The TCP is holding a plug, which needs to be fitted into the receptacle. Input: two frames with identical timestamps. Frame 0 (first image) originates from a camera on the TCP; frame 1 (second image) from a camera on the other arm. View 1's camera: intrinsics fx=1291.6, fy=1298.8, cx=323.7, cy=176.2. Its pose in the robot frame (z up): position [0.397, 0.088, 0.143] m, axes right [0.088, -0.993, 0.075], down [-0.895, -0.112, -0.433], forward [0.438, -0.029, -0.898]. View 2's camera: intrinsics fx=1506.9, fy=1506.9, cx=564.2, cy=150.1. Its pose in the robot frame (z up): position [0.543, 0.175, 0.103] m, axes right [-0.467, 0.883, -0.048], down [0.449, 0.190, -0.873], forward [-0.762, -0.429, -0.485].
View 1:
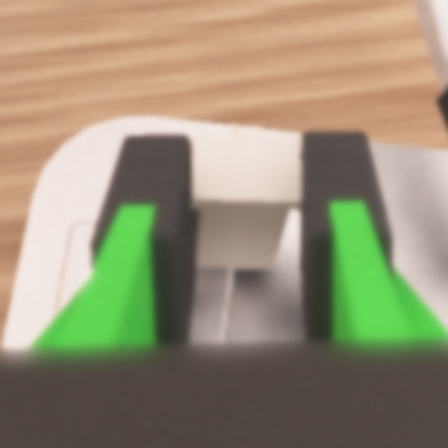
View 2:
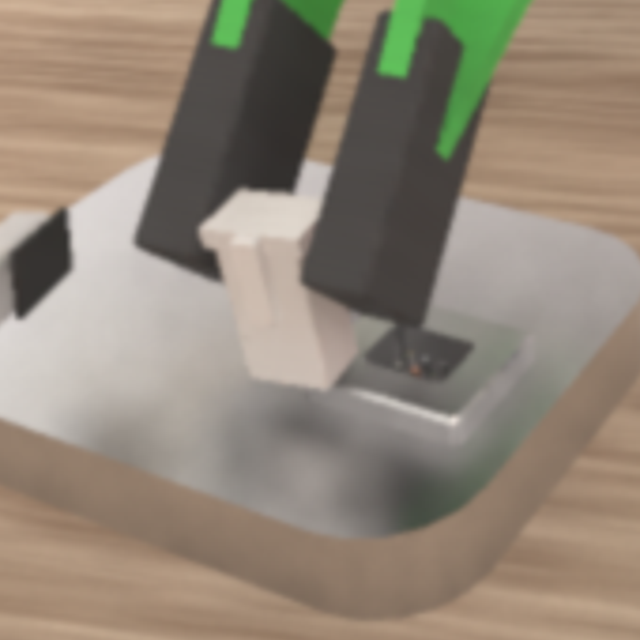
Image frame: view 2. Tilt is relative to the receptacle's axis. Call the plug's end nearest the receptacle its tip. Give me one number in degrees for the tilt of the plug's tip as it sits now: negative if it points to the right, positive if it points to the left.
-4.0°

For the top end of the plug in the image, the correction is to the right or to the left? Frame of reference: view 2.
right

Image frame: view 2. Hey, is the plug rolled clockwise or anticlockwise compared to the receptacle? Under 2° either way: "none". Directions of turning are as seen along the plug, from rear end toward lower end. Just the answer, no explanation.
anticlockwise

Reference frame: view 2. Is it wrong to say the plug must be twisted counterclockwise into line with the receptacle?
Yes

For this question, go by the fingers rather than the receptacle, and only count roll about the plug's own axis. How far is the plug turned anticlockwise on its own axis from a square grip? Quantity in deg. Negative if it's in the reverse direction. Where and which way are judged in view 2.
+0.1

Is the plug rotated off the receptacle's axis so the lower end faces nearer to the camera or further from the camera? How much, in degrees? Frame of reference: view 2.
nearer, 1.2°

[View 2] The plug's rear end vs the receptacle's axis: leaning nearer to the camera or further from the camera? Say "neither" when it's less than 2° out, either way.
neither

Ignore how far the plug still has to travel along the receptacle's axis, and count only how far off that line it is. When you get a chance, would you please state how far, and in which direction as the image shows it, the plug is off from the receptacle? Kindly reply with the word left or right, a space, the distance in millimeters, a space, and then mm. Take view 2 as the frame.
left 11.2 mm

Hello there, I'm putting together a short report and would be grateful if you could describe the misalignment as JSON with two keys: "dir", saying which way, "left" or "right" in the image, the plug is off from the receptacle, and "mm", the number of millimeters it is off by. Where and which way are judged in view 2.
{"dir": "left", "mm": 11.2}
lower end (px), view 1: [233, 241]
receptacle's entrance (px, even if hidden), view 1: [143, 295]
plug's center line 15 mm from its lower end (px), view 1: [245, 179]
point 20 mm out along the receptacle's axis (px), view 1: [132, 219]
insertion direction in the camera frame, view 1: [-0.08, 0.43, 0.90]
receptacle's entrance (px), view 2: [419, 352]
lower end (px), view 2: [305, 365]
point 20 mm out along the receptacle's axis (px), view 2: [398, 178]
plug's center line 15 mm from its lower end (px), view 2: [272, 236]
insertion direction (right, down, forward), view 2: [0.05, 0.87, 0.49]
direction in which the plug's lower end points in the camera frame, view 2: [0.12, 0.87, 0.48]
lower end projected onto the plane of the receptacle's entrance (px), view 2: [305, 369]
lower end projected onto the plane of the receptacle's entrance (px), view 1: [233, 243]

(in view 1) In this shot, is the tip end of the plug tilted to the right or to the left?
It's tilted to the left.

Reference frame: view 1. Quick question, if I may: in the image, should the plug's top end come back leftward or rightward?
It should come back 4.0° leftward.
